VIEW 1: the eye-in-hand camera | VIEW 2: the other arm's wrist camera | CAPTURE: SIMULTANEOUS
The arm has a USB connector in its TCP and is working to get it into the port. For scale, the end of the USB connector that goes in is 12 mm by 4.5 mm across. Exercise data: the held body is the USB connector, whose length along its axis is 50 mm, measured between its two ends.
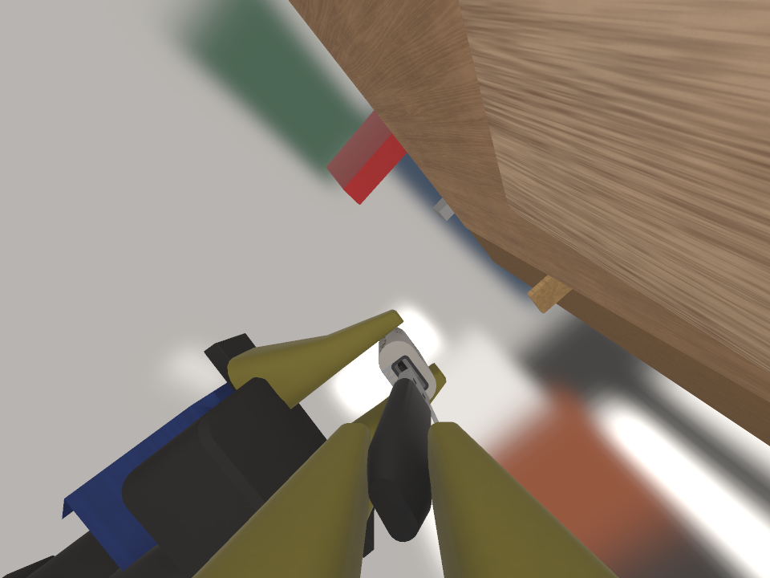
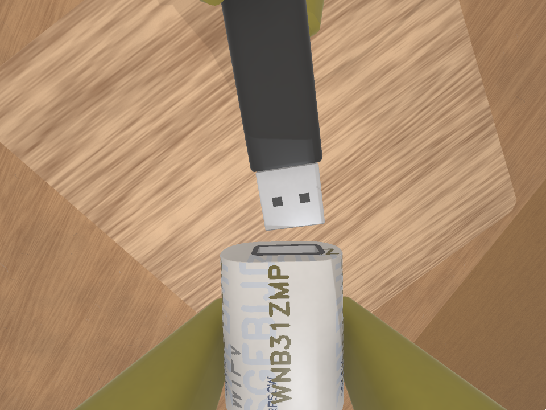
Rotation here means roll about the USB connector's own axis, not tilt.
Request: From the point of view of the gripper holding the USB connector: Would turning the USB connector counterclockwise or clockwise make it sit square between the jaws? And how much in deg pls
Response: 31° clockwise

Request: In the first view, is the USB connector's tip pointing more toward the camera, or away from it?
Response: away
